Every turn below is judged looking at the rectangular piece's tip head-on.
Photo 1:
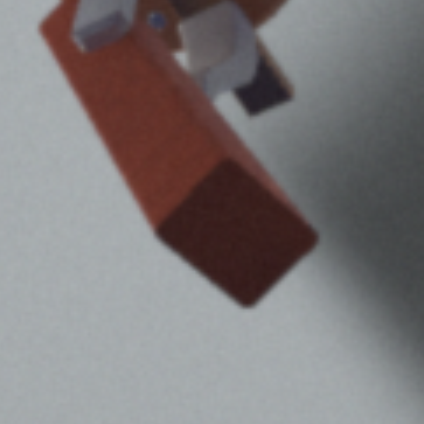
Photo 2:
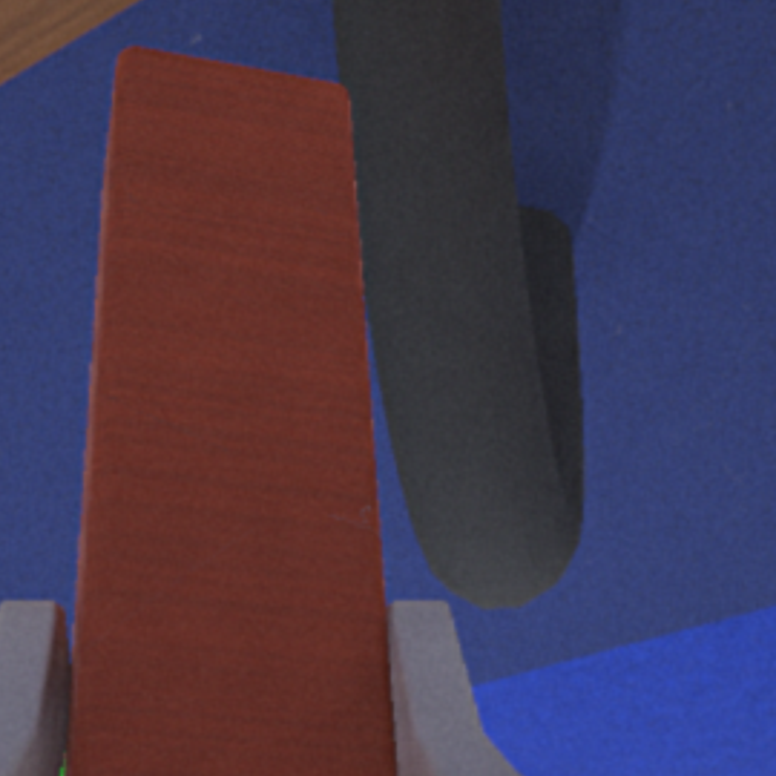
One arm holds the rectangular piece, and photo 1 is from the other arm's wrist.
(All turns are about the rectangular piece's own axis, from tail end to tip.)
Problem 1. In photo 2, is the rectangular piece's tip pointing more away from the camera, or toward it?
Away
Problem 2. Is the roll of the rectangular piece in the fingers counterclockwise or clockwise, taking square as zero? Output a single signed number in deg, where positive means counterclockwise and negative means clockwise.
11
